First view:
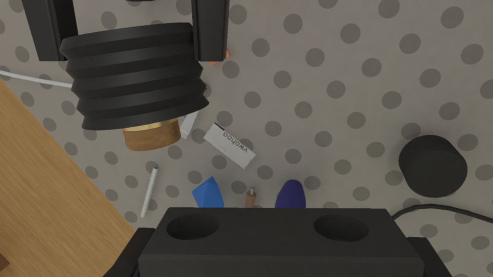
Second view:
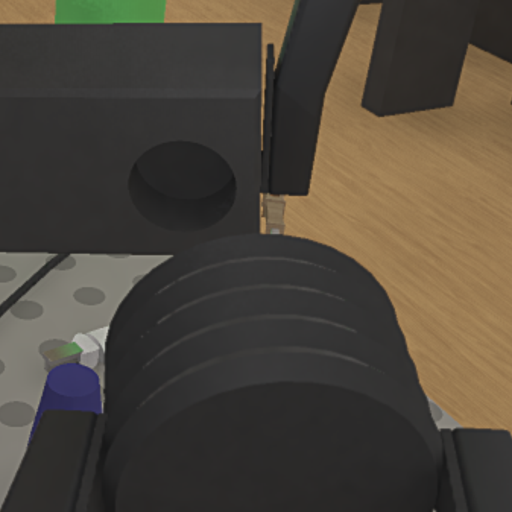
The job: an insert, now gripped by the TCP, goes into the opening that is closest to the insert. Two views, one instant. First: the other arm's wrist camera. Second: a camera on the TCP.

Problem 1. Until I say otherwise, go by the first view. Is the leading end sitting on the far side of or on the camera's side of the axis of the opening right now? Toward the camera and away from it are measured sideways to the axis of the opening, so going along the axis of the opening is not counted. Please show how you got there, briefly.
The first view: leading end at (154, 142), opening at (193, 225)
The second view: leading end at (244, 307), opening at (182, 187)
Let g be the gap along the axis, d the offset away from the first view's camera, and s the offset to the right in the first view
s ≈ -12.3 mm
In the first view it looks 33.3 mm out along the axis: 0.87 g + 0.49 d + 0.02 s = 33.3
In the second view it looks 19.0 mm out along the axis: 0.55 g + 0.76 d + 0.34 s = 19.0
Solving: g = 36.1 mm, d = 4.4 mm
So: Far side
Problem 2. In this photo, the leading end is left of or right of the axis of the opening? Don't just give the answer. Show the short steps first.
Leading end at (154, 142), opening at (193, 225)
Gap along the axis ≈ 35.8 mm
Pushed straight in, it lands at (162, 224)
Its miss has a component of 30.0 px left
Scale that way ≈ 2.45 px/mm
Offset = 30.0 / 2.45 = 12.2 mm
So: Left
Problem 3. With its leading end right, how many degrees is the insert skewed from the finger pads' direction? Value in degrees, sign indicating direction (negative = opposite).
8
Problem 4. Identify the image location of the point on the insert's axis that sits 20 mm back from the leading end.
(143, 92)
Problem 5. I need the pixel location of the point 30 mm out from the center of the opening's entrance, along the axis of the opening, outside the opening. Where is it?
(188, 157)
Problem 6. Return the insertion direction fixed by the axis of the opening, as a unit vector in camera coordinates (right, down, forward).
[0.02, 0.96, 0.28]
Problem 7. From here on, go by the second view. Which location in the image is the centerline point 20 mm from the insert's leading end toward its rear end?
(257, 389)
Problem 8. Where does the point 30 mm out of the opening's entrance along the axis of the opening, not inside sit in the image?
(170, 280)
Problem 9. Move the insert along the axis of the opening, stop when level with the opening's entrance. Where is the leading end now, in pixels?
(247, 193)
